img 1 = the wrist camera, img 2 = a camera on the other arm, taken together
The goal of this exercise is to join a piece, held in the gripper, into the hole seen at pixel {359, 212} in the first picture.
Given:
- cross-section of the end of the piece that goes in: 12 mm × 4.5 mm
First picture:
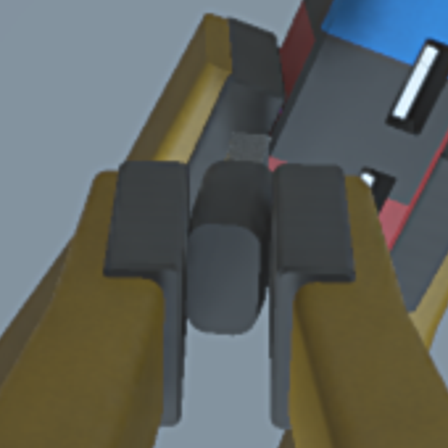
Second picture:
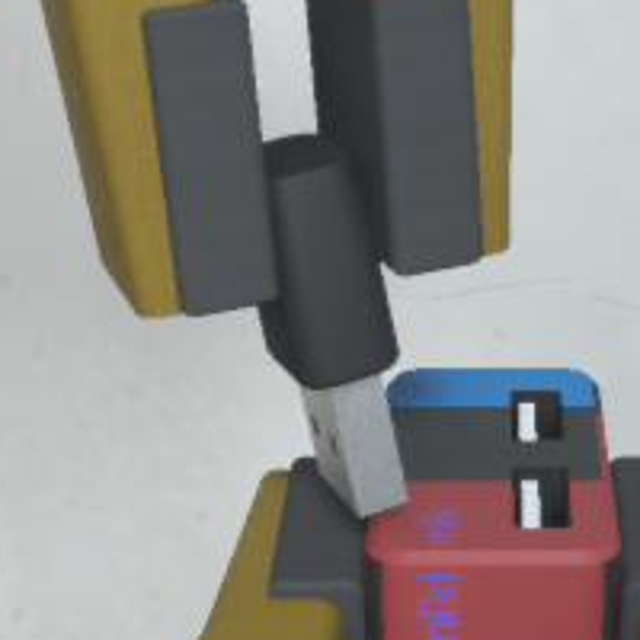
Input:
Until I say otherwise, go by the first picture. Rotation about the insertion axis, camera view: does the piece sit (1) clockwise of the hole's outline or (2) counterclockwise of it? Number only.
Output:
2
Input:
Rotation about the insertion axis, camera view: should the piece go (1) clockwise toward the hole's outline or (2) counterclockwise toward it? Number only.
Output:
1
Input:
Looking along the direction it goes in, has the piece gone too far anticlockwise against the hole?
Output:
Yes
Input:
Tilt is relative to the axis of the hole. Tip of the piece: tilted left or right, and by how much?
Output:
Right by 9°
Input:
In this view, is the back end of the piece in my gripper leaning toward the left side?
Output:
Yes
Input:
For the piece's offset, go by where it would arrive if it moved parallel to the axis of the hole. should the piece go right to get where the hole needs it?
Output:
yes
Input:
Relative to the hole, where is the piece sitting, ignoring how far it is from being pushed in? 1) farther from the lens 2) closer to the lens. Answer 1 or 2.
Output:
2
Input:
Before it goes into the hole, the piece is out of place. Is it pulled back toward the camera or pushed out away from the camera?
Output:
Pulled back
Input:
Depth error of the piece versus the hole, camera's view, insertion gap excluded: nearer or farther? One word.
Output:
nearer
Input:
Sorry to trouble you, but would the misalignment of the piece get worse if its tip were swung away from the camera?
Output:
Yes
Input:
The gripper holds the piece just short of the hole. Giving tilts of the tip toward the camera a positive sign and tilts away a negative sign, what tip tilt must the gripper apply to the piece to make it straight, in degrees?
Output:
+6°
